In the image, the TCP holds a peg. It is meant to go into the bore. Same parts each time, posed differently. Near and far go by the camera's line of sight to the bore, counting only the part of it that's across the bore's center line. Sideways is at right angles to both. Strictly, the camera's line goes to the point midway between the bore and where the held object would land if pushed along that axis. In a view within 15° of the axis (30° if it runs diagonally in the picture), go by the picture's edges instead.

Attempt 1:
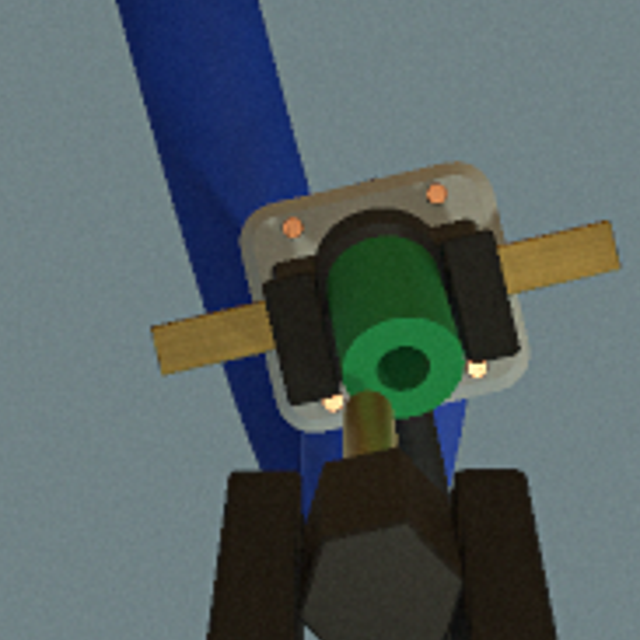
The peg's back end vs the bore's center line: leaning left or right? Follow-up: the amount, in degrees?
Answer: left, 1°
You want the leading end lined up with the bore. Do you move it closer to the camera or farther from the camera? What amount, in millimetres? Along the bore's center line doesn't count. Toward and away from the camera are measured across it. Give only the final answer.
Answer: closer, 3.4 mm
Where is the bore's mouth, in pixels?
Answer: (403, 368)
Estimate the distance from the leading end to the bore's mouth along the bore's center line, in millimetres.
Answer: 4.5 mm

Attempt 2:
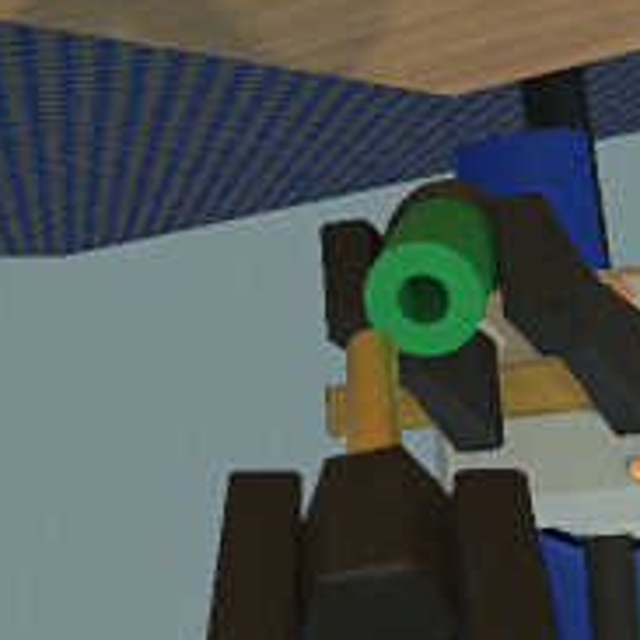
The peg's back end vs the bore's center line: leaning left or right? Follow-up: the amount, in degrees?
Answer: right, 11°
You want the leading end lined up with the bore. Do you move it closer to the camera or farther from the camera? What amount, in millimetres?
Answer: closer, 5.9 mm
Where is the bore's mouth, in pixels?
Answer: (423, 299)
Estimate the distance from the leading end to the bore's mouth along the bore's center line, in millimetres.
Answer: 12.6 mm

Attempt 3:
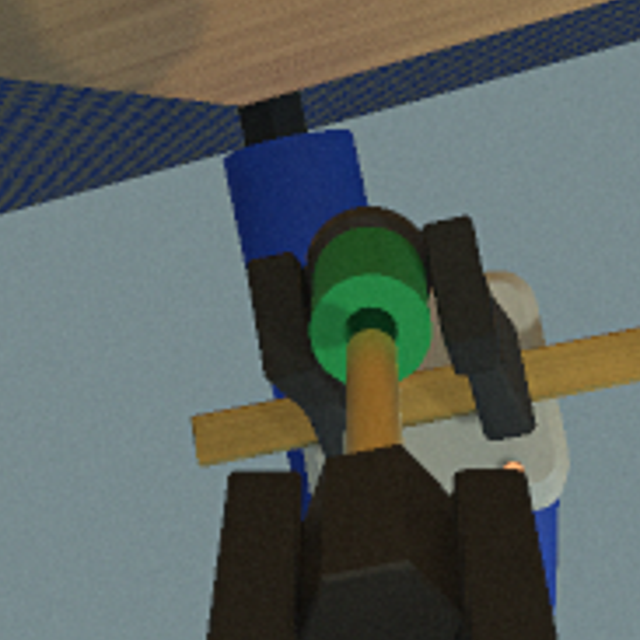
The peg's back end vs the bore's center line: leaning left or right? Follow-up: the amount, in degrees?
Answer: 0°
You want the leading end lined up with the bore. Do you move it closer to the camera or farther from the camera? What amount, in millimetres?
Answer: 0.0 mm
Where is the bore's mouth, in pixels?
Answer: (370, 332)
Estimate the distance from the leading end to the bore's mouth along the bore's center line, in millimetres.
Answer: 8.1 mm

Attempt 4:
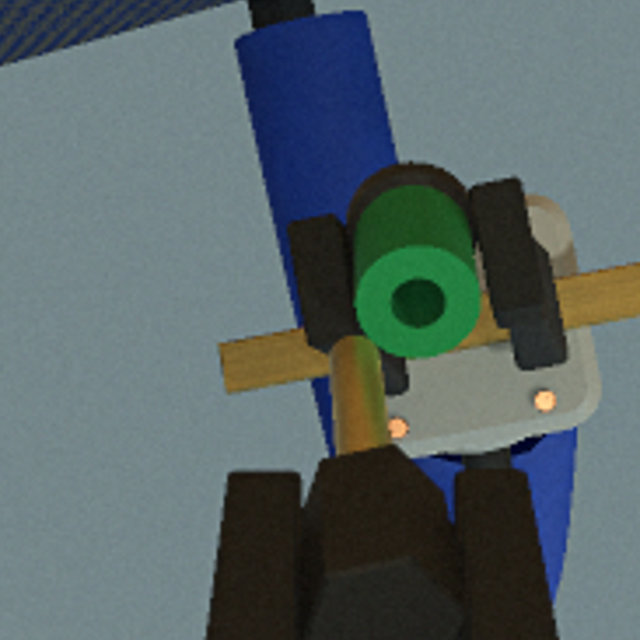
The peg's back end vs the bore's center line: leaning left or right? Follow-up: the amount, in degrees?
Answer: right, 3°
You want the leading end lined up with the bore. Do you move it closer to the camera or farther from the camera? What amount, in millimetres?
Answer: closer, 6.4 mm
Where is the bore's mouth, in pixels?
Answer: (418, 303)
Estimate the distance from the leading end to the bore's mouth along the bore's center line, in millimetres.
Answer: 4.1 mm
